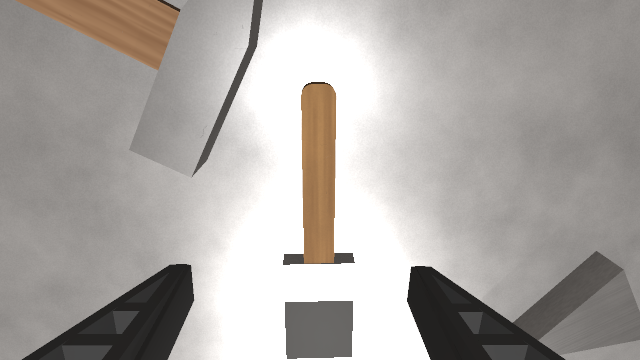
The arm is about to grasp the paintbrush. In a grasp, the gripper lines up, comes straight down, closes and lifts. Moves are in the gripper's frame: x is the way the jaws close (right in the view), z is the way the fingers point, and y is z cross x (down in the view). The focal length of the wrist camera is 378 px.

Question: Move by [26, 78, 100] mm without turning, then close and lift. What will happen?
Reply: A finger hits the paintbrush on the way in.
